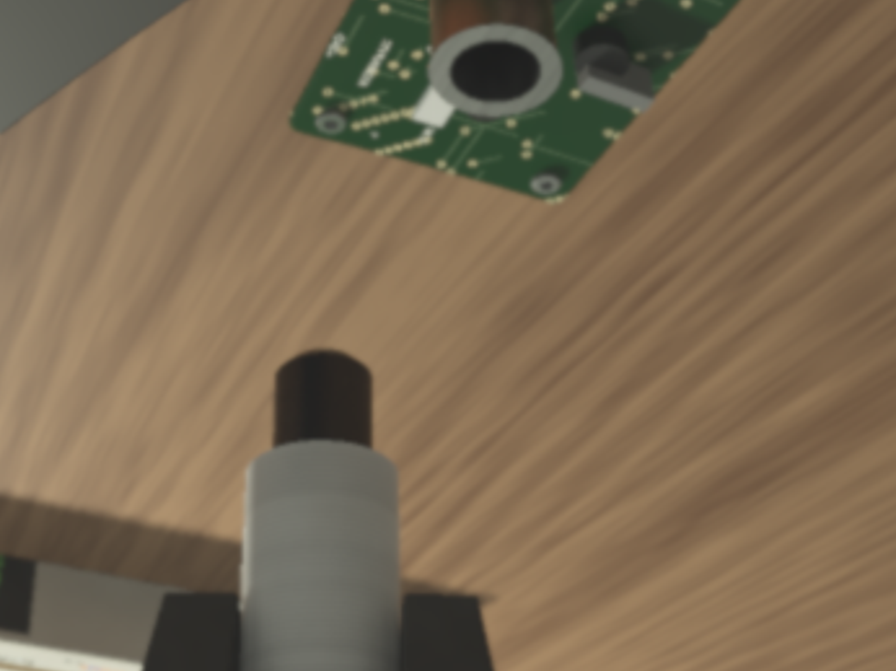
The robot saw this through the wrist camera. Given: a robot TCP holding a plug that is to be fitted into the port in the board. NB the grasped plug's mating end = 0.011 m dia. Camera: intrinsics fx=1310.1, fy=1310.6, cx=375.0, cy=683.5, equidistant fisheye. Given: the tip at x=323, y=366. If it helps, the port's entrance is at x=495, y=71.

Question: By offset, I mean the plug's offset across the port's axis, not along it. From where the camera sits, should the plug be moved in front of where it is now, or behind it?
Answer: in front
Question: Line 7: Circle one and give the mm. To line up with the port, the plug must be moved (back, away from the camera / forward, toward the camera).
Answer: Forward, toward the camera, 6.9 mm
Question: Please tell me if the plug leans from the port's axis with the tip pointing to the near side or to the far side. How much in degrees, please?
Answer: 0°
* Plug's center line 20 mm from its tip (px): x=321, y=527
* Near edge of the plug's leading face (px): x=321, y=348
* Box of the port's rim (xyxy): [449, 39, 541, 102]
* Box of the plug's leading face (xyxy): [289, 348, 358, 383]
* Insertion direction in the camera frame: [0.01, -0.95, 0.31]
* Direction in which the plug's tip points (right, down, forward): [-0.01, -0.95, 0.30]
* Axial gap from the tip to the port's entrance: 39.6 mm
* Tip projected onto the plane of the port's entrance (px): x=332, y=110
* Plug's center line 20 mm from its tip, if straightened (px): x=319, y=526
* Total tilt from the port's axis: 1°
